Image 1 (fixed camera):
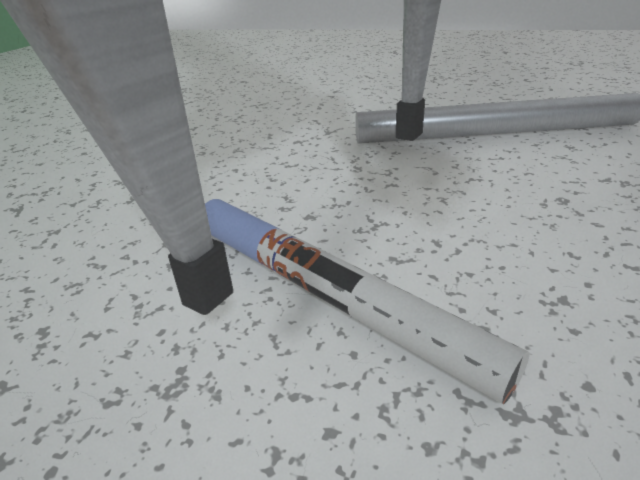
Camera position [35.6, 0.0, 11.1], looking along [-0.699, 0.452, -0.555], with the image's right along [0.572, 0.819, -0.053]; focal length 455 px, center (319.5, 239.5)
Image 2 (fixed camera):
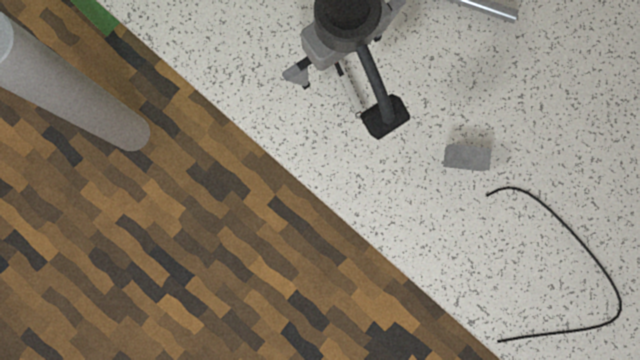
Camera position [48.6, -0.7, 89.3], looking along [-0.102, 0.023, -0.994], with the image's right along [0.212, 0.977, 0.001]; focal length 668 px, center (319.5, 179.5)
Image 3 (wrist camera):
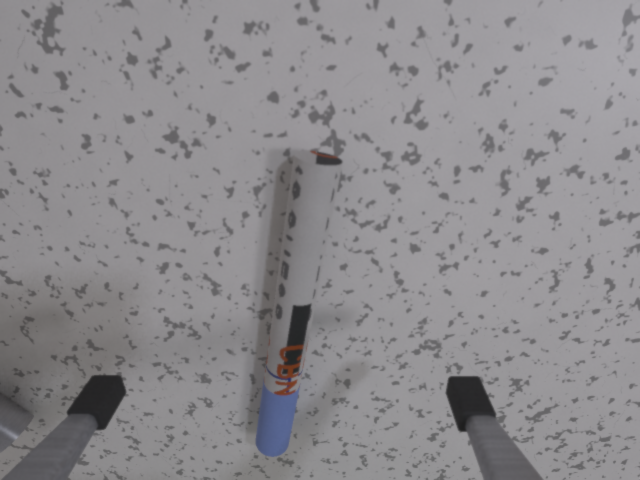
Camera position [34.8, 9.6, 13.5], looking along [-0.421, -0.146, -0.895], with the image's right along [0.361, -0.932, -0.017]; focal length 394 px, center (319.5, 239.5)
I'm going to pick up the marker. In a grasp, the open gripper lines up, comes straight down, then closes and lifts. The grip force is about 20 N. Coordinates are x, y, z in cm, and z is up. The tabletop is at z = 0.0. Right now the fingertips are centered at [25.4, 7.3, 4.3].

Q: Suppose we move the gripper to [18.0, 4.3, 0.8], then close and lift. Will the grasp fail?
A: Yes

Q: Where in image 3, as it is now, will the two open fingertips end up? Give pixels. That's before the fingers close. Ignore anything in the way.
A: [198, 446] and [406, 447]

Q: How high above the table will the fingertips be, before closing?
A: 0.8 cm
